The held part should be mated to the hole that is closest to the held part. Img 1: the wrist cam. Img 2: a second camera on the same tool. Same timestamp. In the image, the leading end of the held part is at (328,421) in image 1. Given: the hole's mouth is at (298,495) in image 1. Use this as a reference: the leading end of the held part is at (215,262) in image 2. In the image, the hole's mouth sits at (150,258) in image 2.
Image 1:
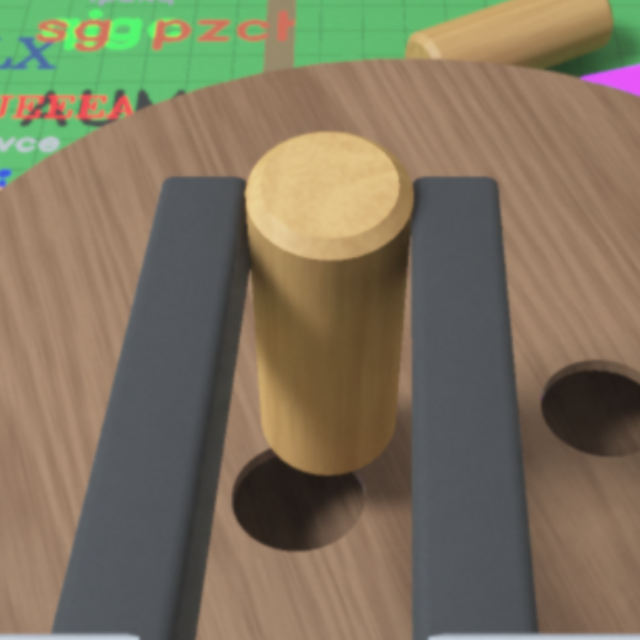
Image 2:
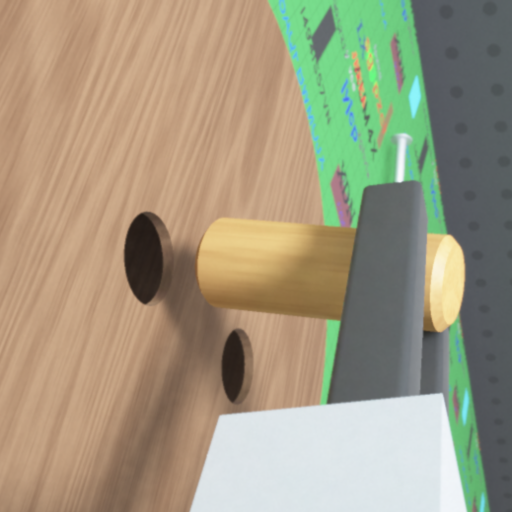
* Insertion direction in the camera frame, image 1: [-0.02, 0.71, 0.70]
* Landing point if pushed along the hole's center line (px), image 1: (330,470)
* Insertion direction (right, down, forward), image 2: [-0.99, 0.01, 0.17]
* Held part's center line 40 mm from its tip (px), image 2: (429,282)
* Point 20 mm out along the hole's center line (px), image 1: (292,389)
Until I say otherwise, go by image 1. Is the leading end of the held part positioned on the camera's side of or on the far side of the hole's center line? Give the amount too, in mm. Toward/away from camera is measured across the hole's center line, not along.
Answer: Far side, 3.6 mm
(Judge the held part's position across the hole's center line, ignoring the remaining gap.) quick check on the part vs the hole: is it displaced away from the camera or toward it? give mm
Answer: away from the camera, 3.6 mm
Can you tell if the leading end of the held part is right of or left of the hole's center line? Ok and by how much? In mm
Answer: Right, 4.0 mm
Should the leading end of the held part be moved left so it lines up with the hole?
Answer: Yes
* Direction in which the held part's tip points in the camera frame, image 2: [-0.96, -0.09, 0.26]
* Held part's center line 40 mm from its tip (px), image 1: (329,211)
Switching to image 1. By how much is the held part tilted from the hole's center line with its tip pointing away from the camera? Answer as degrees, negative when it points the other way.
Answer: +8
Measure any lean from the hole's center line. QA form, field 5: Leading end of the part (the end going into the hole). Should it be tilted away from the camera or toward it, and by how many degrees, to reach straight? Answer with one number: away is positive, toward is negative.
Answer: -8°
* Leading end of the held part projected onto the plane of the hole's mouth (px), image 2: (165,263)
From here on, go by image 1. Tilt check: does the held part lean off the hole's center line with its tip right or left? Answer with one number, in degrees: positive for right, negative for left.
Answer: -1
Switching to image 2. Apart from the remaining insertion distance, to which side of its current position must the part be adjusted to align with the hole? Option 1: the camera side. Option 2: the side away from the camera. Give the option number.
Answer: 1
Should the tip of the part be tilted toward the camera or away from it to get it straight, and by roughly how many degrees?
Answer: Toward the camera, 6°
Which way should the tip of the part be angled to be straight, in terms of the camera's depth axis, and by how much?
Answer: Toward the camera, 6°
